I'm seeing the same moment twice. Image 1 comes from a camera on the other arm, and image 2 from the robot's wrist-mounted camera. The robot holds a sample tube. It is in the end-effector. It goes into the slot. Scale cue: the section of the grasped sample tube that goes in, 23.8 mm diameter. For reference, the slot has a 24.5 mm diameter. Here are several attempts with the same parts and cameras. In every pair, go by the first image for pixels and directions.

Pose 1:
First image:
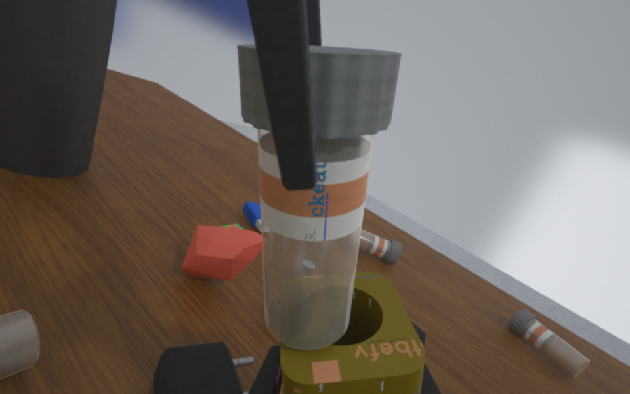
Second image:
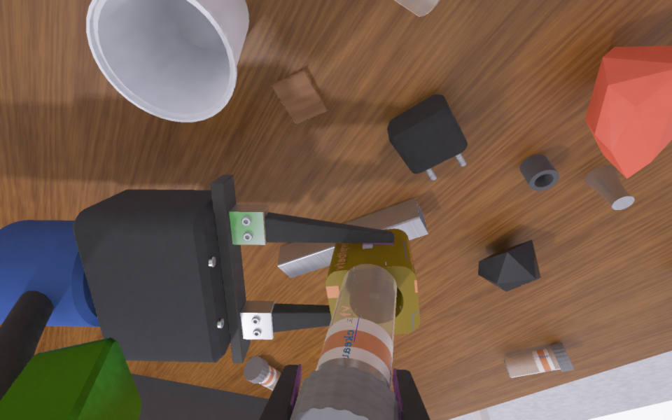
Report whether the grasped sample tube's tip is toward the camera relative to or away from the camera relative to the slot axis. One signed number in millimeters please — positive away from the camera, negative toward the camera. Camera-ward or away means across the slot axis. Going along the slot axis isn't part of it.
-2.7
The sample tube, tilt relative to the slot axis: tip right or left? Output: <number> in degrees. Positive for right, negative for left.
-5
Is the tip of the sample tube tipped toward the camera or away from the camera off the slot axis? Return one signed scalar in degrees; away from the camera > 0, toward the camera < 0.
+5

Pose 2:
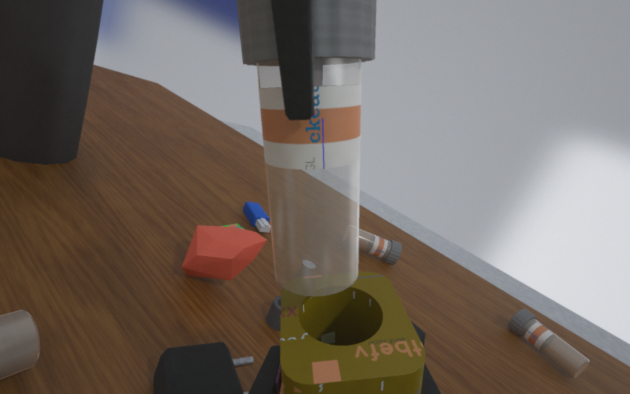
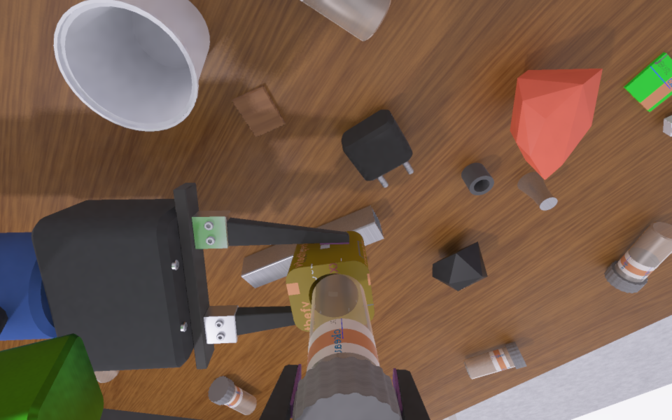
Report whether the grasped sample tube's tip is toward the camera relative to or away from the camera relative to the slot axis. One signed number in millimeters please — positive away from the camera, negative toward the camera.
+2.7
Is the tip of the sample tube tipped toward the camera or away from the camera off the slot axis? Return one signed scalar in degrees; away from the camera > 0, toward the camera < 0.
-2

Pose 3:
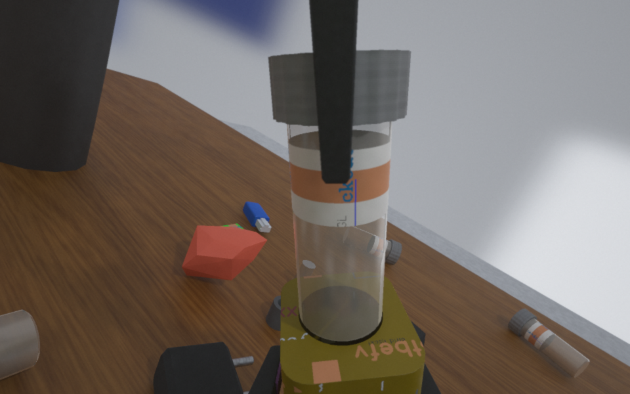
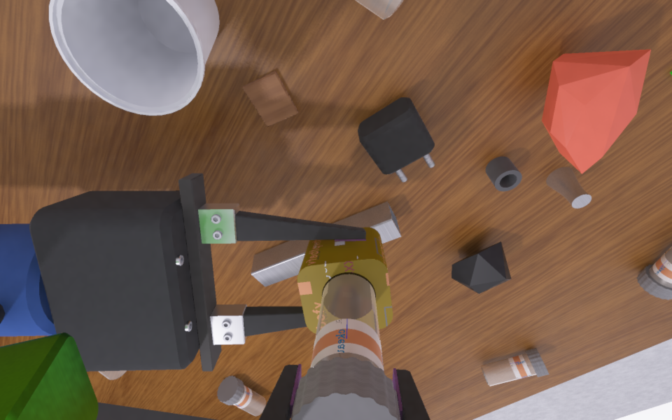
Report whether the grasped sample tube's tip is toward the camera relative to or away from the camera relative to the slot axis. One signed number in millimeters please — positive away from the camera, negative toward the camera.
0.0
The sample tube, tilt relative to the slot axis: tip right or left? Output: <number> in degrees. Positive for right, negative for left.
0
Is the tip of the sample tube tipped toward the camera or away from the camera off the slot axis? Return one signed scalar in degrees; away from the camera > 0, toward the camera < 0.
0
